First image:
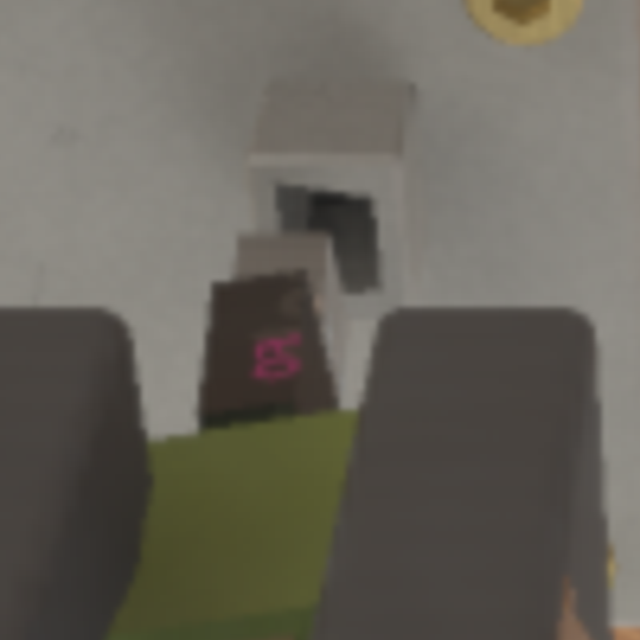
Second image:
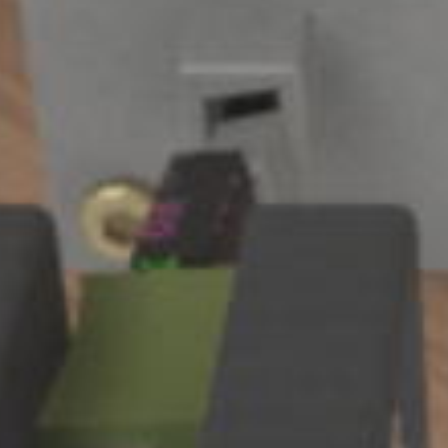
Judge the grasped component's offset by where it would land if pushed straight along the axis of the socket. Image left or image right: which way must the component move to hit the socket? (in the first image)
Image right

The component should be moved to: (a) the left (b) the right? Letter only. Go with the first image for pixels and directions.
b

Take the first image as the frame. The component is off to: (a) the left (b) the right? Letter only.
a

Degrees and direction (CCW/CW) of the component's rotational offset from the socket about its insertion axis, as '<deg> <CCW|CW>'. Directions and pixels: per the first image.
7 CCW

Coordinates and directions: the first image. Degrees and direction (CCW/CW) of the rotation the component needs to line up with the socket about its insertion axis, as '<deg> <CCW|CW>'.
7 CW

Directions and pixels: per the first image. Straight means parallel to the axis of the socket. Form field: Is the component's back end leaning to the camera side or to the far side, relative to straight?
The back end leans 2° to the camera side.

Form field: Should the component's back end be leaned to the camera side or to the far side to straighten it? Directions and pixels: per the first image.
The back end should be leaned 2° to the far side.

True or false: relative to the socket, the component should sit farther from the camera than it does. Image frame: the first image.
False

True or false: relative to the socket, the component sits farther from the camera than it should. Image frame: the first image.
True

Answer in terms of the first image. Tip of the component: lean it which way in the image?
Right
